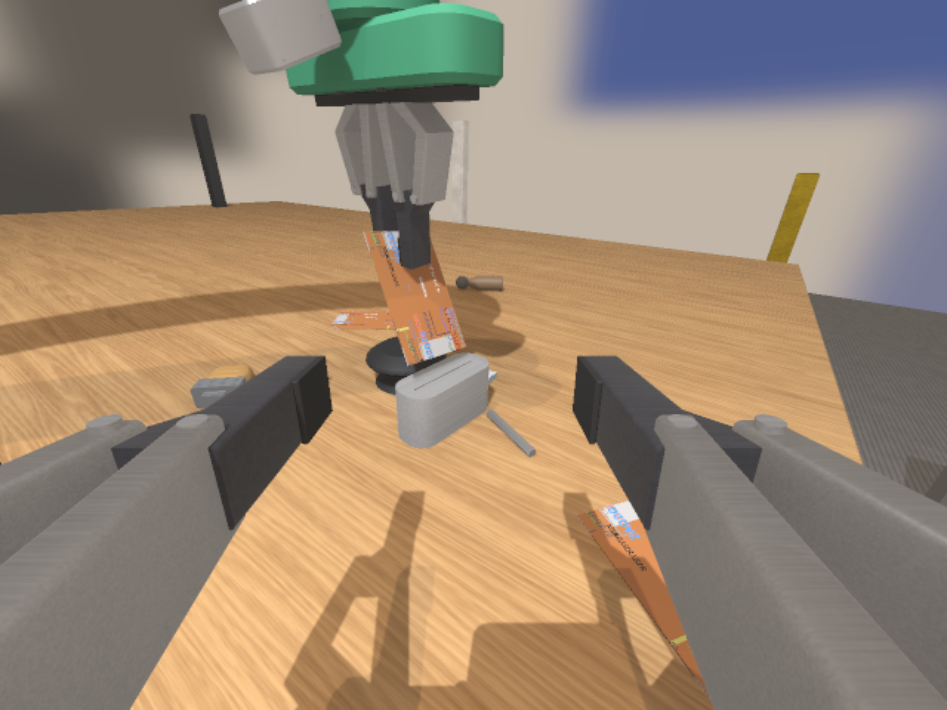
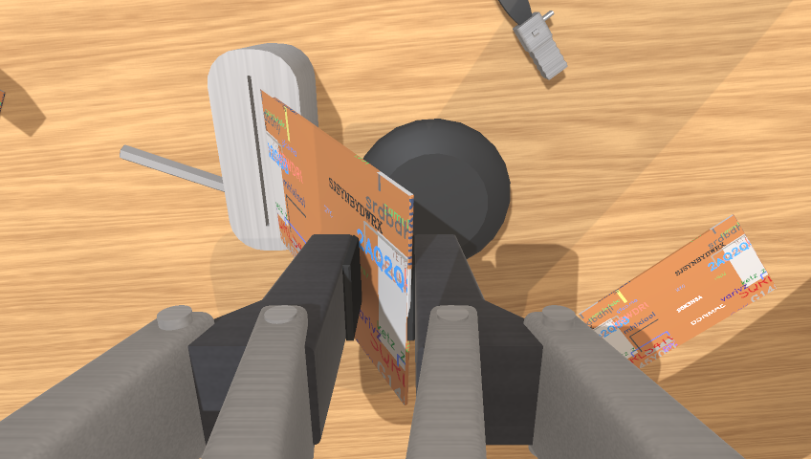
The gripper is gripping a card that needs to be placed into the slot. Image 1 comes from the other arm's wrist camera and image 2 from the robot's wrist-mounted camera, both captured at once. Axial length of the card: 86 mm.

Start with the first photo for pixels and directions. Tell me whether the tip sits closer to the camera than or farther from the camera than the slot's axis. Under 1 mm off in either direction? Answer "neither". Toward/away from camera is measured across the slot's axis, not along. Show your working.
The first photo: tip at [439, 355], slot at [445, 374]
The second photo: tip at [272, 170], slot at [259, 156]
Let g be the gap along the axis, d the offset away from the first photo's camera, and s the offset to the right in the first photo
s ≈ -3.7 mm
In the first photo it looks 12.3 mm out along the axis: 0.88 g + 0.48 d = 12.3
In the second photo it looks 6.3 mm across the axis (right is positive): 1.0 d = 6.3
Solving: g = 10.5 mm, d = 6.3 mm
So: Farther
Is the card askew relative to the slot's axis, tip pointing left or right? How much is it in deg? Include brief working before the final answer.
Tip at [439, 355]
50 mm back along its center line: [415, 283]
If it were straight, that would be at [438, 281]
The difference has a component of 24.2 px left
At about 1.59 px/mm, that's 24.2 / 1.59 = 15.2 mm
Its back end leans asin(15.2 / 50) = 18° that way, so its tip points right
So: 18° right
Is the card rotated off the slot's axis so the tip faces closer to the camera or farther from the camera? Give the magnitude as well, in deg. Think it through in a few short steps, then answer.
If it were straight, the card would be seen about 64° from end-on
It's seen about 90° from end-on
Its back end leans 90 - 64 = 26° farther from the camera, so its tip points closer to the camera
So: 26° closer
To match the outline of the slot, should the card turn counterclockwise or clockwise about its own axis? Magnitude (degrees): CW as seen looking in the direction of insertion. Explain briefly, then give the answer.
Across its tip, its midline runs from [409, 365] to [464, 347]
Matched to the slot, that would run from [409, 365] to [465, 347]
So it's rolled about 1° counterclockwise
So: 1° clockwise
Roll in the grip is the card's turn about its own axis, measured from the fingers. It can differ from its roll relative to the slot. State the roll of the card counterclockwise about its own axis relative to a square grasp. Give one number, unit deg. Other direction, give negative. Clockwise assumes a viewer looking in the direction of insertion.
-2
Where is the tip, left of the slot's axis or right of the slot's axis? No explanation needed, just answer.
Left
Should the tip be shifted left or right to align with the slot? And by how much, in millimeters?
3.7 mm right
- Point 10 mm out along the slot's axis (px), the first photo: [444, 360]
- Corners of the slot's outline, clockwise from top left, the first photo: [414, 389], [469, 361], [471, 361], [416, 389]
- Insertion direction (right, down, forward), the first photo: [-0.03, 0.90, 0.44]
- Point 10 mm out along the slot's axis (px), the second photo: [251, 164]
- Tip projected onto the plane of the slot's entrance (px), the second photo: [279, 161]
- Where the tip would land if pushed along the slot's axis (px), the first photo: [439, 370]
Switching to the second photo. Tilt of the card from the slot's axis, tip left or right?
Left
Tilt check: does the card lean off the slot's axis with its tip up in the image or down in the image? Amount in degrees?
5° up
